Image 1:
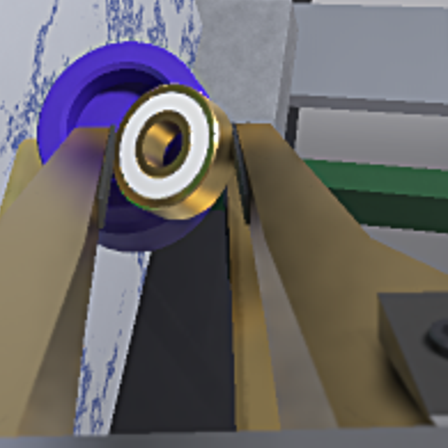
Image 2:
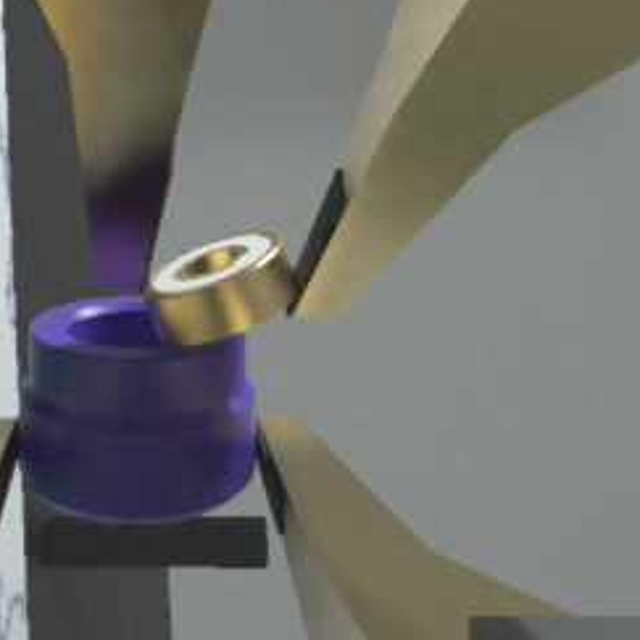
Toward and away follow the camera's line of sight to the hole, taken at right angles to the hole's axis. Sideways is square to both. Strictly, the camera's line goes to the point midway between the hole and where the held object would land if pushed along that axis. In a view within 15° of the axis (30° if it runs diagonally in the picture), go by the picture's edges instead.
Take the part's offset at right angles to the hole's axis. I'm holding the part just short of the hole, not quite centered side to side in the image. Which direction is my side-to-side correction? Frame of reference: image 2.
Leftward.

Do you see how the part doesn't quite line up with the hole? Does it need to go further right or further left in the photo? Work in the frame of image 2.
It needs to go further left.

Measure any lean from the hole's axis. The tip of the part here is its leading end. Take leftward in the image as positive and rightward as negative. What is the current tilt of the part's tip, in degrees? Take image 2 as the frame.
-20.8°

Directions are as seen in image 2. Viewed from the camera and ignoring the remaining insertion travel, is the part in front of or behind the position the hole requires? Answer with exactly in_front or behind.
in_front

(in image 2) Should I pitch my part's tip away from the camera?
No.

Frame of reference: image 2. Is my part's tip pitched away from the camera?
Yes.

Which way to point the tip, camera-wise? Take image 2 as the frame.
Toward the camera.
